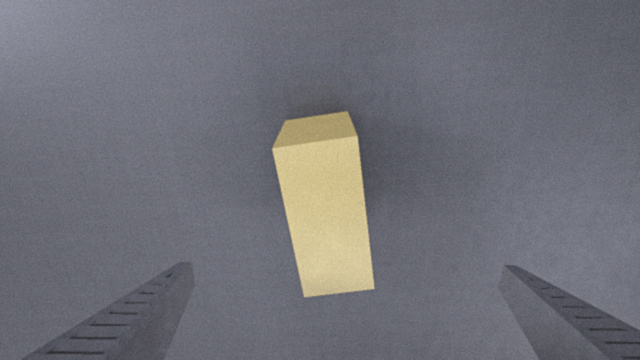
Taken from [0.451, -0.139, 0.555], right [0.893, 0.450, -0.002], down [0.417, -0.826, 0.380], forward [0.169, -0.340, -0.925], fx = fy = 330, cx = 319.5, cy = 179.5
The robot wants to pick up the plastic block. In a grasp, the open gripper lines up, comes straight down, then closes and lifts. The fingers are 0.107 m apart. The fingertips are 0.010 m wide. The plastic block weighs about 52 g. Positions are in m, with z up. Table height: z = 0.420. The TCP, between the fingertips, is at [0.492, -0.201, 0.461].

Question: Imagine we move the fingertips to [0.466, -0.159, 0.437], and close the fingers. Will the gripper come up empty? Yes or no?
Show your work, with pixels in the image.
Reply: Open fingertips: [183, 117] and [481, 120]
Their height above the table: 0.017 m
Way in: clear.
The fingers overlap it by 0.022 m from their tips.
Width at the pads: 0.025 m
Once gripped, the pads press on it head-on.
Weight: about 52 g
Center of mass: [326, 199], 0.028 m horizontally from the middle of where it's gripped
The pads can hold that.
Answer: No
